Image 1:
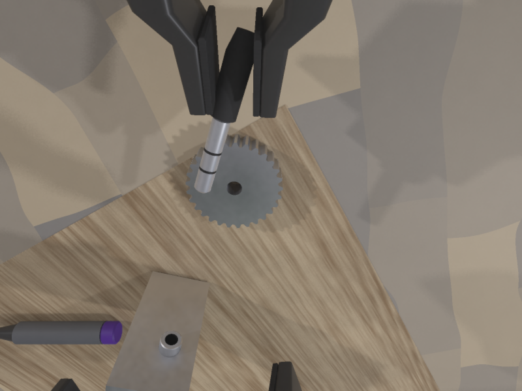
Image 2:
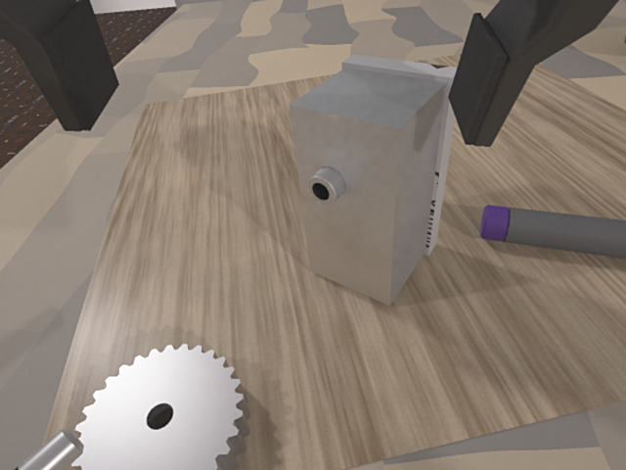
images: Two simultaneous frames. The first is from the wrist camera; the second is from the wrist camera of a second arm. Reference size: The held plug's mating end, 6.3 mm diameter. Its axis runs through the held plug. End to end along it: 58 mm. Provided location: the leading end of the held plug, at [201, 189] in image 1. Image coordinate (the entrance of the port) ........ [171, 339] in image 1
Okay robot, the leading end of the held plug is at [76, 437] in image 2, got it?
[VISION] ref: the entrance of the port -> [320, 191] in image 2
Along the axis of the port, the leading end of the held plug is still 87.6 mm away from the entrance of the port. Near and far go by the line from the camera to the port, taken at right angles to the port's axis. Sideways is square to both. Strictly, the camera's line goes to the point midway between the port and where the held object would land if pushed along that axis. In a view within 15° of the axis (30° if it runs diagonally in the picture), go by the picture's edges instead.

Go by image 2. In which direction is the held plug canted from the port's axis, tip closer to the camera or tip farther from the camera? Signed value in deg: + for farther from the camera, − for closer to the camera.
-2

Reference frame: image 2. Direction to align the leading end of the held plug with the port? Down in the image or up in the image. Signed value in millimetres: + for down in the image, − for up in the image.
-2
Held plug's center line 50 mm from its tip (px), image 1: [239, 56]
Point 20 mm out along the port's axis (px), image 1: [177, 312]
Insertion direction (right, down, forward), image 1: [-0.27, 0.83, 0.48]
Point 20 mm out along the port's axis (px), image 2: [282, 227]
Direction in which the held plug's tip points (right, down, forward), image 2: [0.61, -0.56, 0.56]
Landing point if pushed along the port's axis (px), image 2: [324, 198]
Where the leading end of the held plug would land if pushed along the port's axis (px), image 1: [170, 335]

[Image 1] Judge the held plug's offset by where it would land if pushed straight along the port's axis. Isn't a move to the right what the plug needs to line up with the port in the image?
Yes

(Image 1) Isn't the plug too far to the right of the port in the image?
No
